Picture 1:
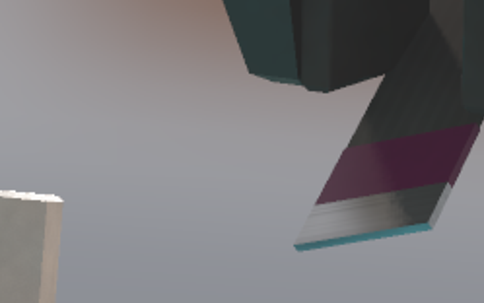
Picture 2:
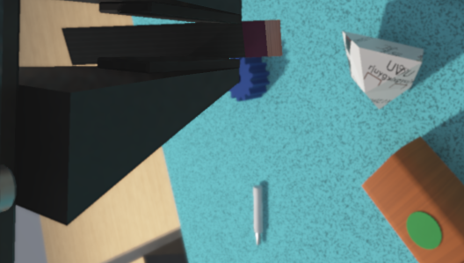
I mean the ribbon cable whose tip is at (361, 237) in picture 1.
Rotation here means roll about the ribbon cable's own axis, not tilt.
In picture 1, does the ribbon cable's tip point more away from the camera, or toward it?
toward
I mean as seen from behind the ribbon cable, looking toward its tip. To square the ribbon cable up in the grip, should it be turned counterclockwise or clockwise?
counterclockwise
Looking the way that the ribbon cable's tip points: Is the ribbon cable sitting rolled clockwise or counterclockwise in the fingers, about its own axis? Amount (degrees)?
18 deg clockwise
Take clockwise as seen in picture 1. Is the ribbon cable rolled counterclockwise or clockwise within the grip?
counterclockwise
